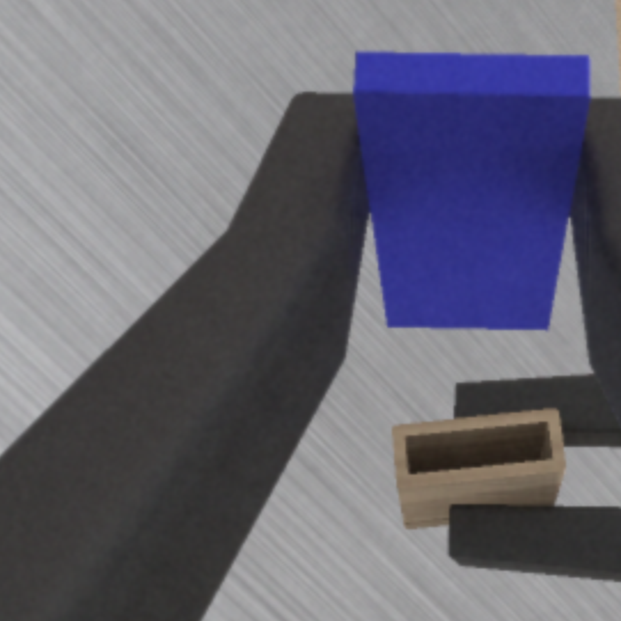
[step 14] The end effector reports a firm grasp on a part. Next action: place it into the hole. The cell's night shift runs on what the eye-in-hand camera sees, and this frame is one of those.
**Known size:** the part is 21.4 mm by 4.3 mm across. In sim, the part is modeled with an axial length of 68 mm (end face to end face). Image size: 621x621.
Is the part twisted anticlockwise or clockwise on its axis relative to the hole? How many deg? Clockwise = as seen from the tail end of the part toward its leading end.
clockwise, 7°

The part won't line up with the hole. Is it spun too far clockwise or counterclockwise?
It's spun 7° too far clockwise.

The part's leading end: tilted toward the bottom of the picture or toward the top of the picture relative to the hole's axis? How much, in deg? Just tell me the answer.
0°

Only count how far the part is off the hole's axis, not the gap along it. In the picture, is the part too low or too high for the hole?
It's too high in the picture.

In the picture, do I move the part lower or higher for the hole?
Move it lower in the picture.

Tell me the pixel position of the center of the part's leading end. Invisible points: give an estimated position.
(467, 313)

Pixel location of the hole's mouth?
(478, 447)

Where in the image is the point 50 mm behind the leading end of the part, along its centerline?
(470, 157)

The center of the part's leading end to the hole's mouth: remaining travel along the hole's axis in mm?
Unclear from nearly end-on: roughly 35 to 60 mm. A side view would help.

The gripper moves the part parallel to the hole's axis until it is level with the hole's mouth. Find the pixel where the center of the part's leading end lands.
(466, 405)
